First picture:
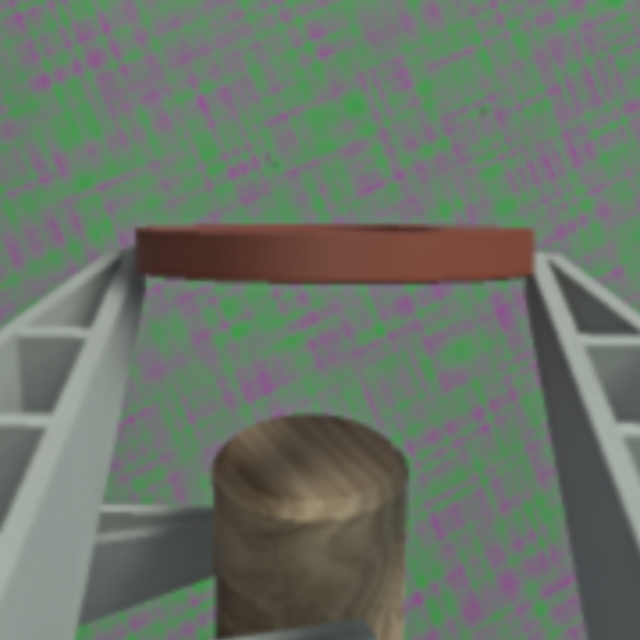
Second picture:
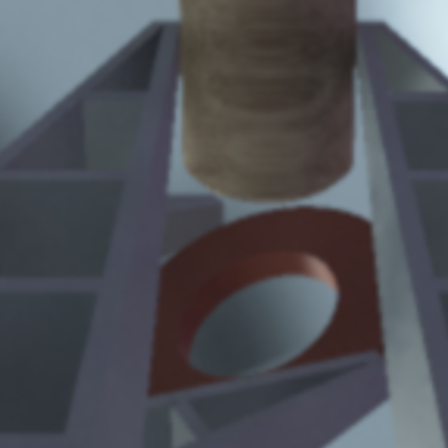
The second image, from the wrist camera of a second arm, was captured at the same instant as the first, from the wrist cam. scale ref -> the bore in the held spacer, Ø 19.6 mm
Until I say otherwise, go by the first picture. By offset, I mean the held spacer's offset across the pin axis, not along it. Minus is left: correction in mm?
-2.2 mm
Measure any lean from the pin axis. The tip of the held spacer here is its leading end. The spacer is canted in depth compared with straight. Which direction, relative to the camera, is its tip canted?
Toward the camera
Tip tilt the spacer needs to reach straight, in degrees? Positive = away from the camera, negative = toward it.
+21°
